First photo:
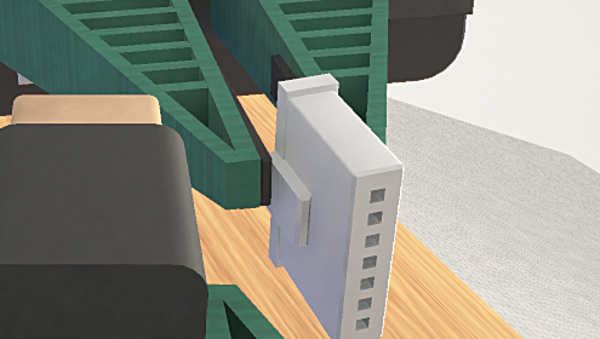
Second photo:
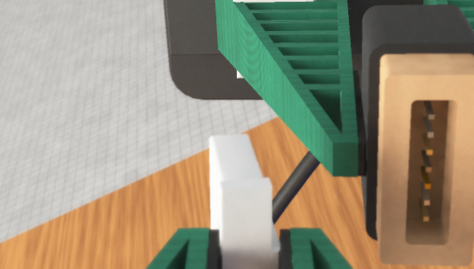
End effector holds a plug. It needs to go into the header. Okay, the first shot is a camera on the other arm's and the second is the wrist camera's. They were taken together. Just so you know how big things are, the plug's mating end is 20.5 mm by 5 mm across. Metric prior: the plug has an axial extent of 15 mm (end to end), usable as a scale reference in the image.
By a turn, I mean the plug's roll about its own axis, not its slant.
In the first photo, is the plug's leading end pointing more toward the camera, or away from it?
Toward
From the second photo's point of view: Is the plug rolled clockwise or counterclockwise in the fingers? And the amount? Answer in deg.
0°
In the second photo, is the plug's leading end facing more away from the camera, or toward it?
Away
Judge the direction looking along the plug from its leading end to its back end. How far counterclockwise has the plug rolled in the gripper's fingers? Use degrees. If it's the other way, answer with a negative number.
0
